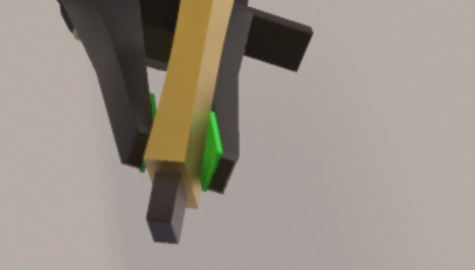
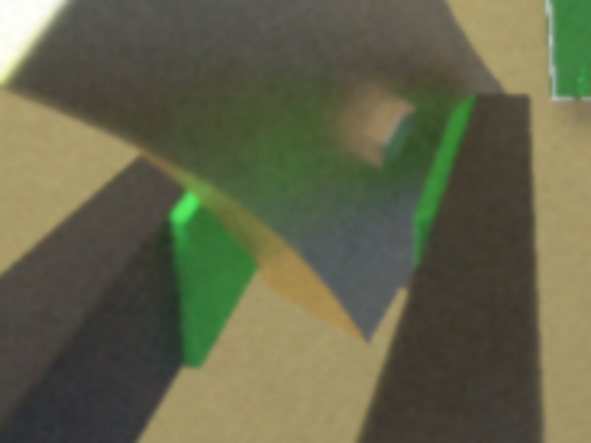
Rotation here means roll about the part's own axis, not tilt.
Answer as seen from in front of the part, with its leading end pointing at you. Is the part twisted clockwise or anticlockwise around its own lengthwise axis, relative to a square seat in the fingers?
anticlockwise
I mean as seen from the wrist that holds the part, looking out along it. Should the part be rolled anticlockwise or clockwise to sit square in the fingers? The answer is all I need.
anticlockwise
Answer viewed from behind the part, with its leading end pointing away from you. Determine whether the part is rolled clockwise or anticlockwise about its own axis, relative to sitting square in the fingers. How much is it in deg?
clockwise, 27 deg
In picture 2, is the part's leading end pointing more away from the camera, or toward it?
away
